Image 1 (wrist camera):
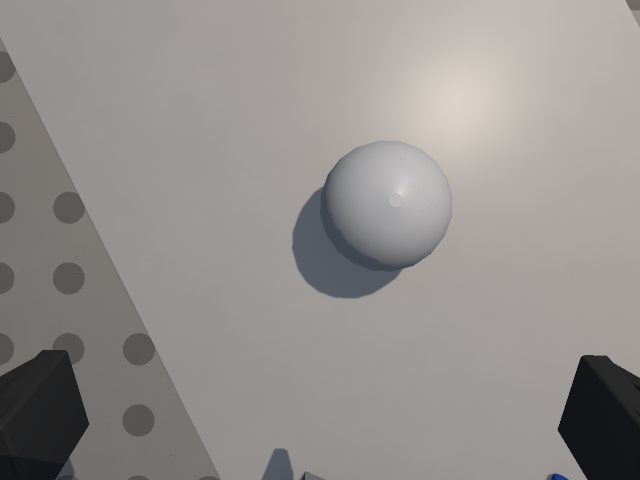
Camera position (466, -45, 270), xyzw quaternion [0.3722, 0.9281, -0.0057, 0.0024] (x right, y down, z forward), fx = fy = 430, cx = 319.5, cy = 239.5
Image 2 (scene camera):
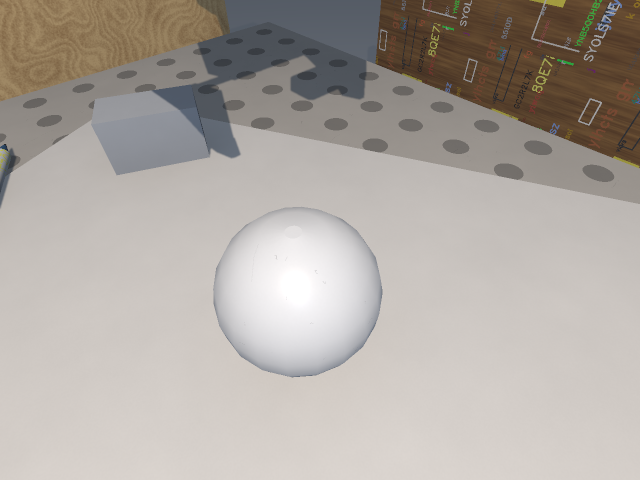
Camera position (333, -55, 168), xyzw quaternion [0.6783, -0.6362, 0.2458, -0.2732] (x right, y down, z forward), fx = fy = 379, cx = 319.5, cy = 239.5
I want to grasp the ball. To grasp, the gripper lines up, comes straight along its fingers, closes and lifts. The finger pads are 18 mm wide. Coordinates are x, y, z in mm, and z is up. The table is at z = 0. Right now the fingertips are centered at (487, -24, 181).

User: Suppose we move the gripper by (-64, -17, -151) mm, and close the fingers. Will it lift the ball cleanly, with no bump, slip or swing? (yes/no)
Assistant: yes

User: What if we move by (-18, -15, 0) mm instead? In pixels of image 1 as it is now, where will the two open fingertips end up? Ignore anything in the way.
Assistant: (92, 274) and (578, 278)
